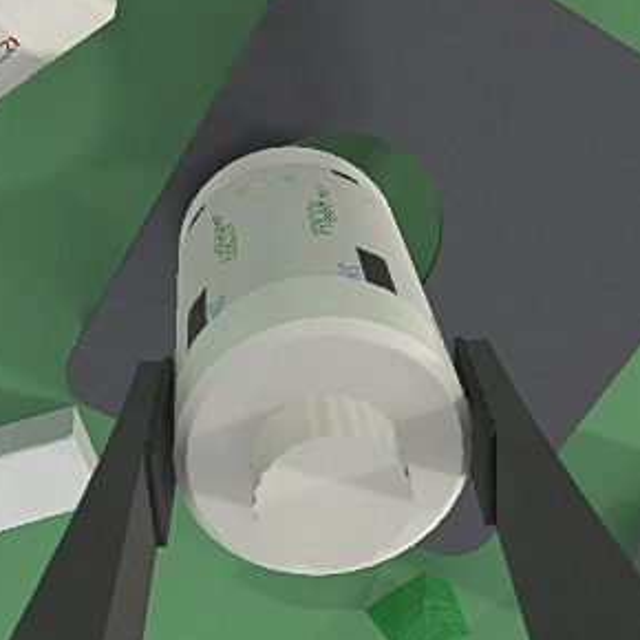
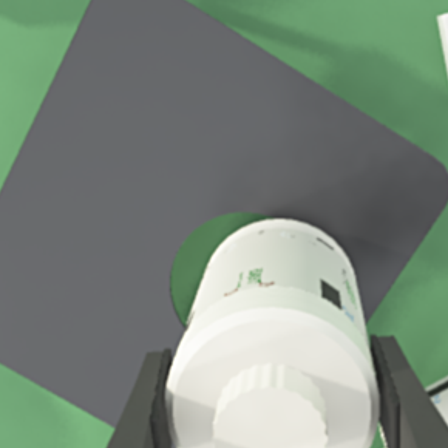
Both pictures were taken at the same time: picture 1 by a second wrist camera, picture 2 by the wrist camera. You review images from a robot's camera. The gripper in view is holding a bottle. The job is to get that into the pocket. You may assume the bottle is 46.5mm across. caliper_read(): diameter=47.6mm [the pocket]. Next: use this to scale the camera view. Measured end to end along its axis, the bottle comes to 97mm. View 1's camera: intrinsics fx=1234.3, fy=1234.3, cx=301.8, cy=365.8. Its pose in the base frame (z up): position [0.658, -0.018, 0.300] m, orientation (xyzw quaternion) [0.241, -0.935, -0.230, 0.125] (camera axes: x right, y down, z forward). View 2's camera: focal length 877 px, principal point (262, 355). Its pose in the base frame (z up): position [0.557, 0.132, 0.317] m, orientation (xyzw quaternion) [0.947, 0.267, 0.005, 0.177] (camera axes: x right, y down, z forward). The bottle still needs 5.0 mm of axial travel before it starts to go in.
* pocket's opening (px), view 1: (335, 237)
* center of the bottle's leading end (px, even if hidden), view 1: (288, 249)
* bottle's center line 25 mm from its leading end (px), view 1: (296, 297)
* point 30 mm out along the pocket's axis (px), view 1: (358, 297)
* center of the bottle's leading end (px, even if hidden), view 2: (279, 293)
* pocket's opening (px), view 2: (245, 288)
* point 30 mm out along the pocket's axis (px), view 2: (234, 317)
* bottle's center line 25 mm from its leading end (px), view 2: (277, 320)
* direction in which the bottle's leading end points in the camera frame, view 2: [0.04, -0.37, 0.93]
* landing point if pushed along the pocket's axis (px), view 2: (280, 288)
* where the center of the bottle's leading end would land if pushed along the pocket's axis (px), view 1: (285, 239)

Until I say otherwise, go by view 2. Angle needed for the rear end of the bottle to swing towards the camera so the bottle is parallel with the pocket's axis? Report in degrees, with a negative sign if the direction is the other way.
1

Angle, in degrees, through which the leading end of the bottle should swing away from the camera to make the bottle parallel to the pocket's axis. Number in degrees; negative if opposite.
1

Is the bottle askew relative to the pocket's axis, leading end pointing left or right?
left

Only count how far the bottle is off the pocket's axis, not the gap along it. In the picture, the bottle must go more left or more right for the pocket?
More left

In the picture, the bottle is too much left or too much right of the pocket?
Too much right

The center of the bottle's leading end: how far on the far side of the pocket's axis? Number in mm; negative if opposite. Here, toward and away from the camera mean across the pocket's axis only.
-3.3

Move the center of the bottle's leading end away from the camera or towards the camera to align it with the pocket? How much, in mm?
3.3 mm away
